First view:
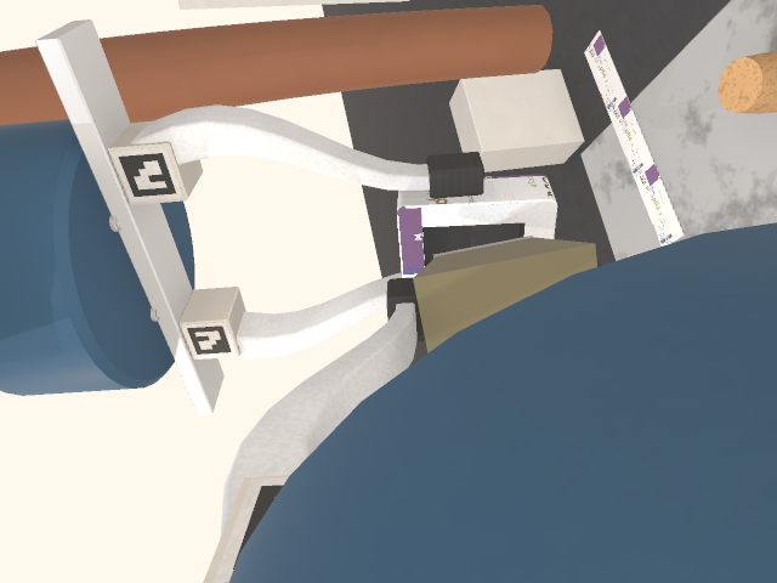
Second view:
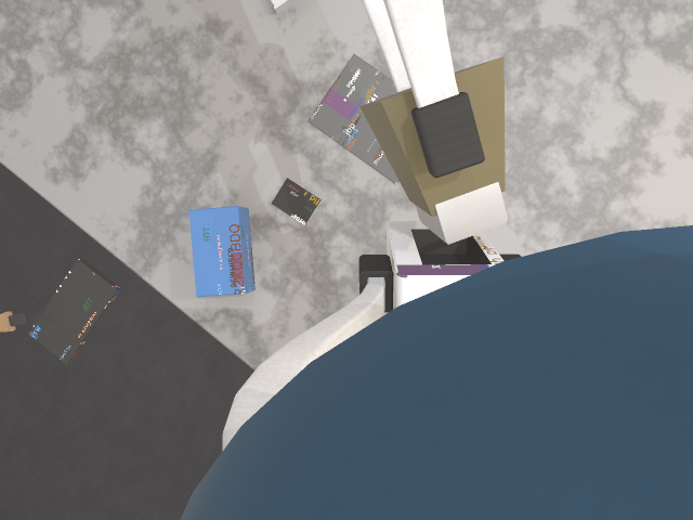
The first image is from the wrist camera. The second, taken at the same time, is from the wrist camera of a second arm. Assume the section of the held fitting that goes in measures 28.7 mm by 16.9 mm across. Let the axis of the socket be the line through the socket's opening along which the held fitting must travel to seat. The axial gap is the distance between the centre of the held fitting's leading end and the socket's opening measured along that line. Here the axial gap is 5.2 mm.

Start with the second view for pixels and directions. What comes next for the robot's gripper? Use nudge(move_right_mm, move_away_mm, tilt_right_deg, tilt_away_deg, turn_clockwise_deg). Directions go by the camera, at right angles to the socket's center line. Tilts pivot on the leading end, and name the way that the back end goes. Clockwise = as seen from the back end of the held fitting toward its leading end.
nudge(-3.3, -4.1, 19, 0, 7)
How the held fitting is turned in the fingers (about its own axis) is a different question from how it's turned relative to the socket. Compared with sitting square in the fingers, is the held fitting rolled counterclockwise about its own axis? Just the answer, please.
yes
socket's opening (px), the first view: [473, 250]
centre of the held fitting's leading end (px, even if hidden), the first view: [485, 271]
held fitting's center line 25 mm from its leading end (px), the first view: [500, 300]
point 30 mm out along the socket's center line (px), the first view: [481, 315]
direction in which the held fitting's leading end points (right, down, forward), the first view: [0.01, -0.33, 0.95]
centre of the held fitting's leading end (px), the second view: [460, 223]
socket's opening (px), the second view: [447, 245]
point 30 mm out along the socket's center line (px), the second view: [454, 136]
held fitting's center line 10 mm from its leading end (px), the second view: [451, 190]
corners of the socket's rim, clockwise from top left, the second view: [410, 229], [468, 228], [492, 264], [422, 264]
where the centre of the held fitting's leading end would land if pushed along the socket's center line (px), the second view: [459, 241]
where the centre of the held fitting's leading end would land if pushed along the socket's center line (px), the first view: [484, 261]
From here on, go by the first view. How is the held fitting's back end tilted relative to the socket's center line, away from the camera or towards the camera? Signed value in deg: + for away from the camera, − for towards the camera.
-18
